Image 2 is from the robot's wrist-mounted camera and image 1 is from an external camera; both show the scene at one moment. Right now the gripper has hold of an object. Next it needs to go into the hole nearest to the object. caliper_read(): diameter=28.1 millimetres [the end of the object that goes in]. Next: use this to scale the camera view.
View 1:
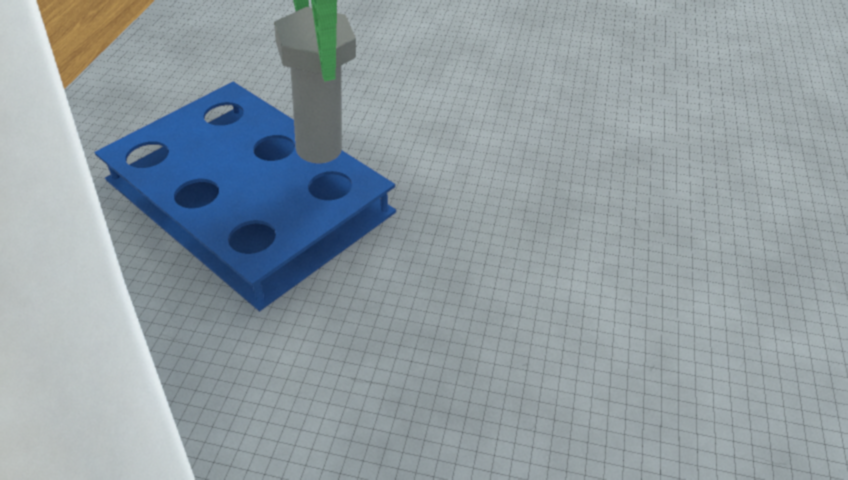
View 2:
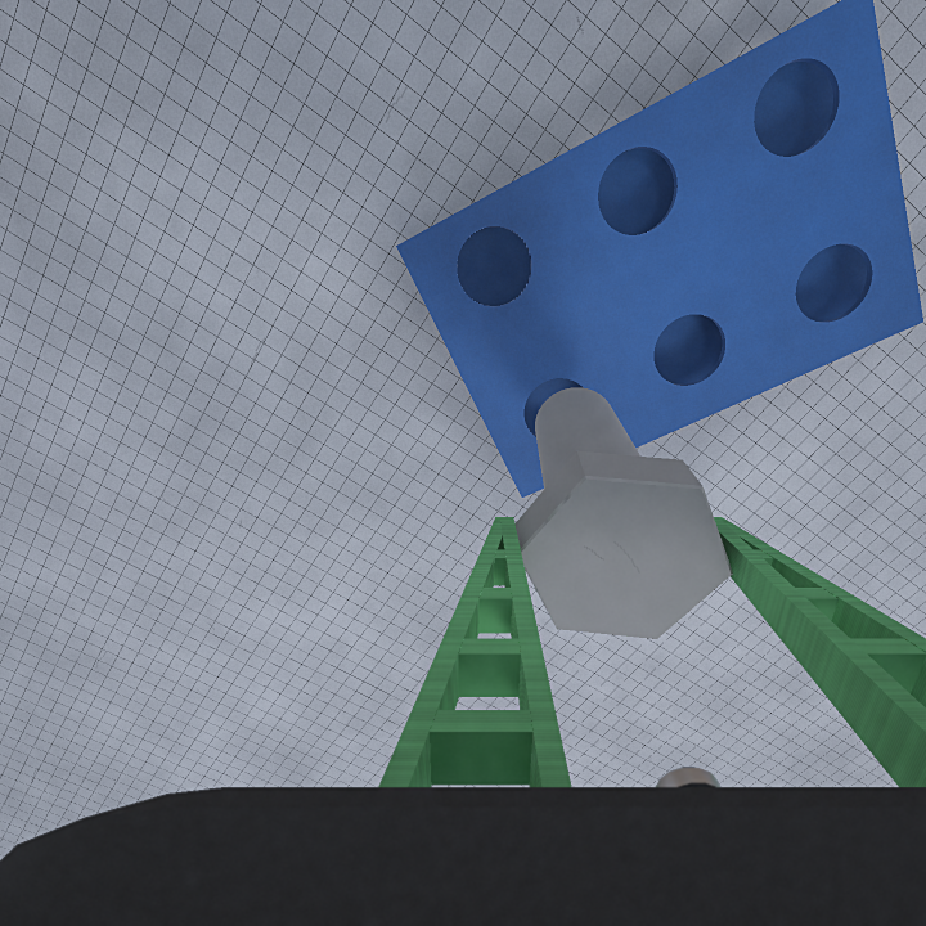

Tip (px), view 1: [319, 150]
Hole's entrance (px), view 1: [330, 185]
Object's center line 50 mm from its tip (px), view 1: [316, 83]
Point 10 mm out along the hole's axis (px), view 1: [328, 173]
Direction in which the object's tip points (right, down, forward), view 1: [-0.08, 0.66, 0.75]
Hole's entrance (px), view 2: [557, 411]
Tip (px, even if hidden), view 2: [573, 423]
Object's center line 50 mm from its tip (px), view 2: [596, 487]
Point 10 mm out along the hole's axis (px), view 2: [562, 418]
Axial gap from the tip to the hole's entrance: 30.3 mm
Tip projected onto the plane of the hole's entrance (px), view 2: [559, 402]
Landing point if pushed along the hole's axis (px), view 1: [323, 186]

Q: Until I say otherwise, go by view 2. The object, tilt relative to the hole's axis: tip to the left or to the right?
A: Right

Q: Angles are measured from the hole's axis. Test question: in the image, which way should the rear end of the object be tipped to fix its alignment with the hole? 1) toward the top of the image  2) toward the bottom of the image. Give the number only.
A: 1

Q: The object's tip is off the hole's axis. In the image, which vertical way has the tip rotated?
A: Up

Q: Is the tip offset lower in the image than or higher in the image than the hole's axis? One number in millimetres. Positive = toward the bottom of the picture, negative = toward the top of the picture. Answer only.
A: -4.2

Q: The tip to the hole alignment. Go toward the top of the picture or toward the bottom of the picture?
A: Down

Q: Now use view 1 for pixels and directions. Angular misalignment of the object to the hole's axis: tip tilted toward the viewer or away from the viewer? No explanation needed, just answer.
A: Away

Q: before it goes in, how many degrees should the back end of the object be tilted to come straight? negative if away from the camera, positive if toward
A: -3.5°
